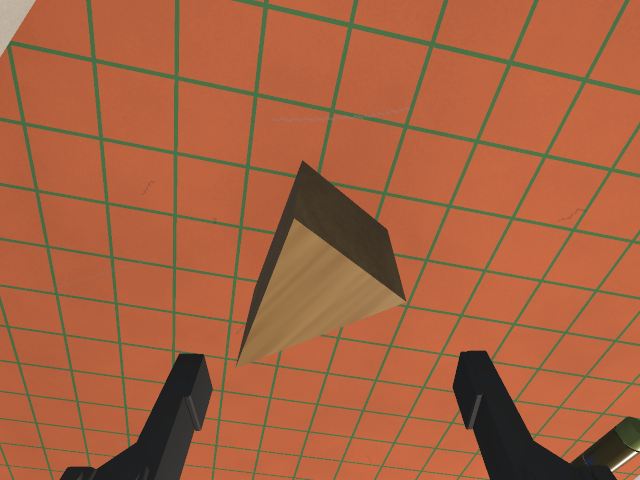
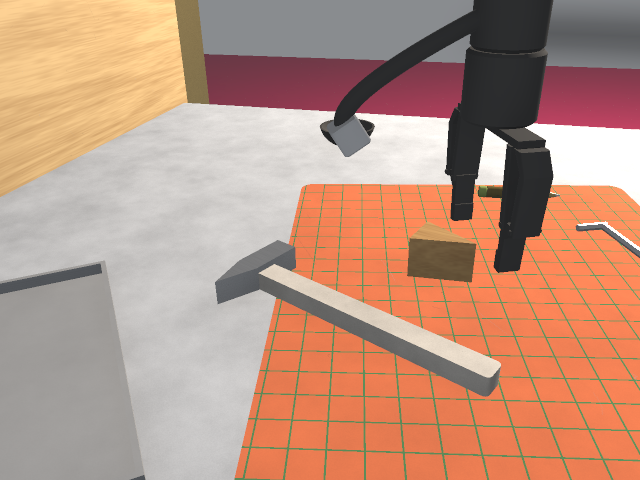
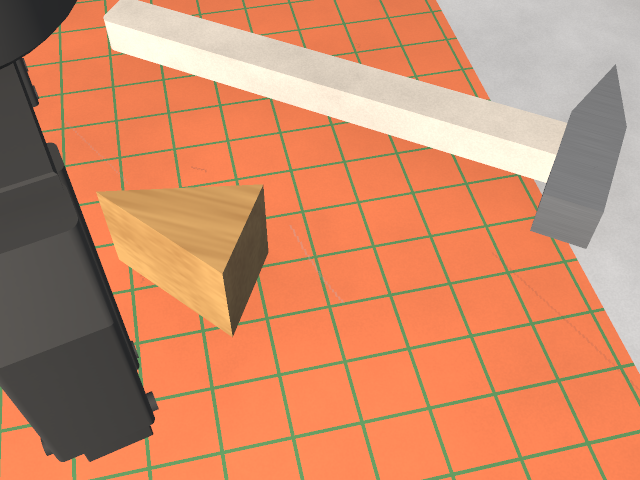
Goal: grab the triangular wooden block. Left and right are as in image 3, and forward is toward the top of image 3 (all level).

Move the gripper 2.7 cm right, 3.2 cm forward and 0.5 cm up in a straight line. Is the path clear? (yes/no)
yes
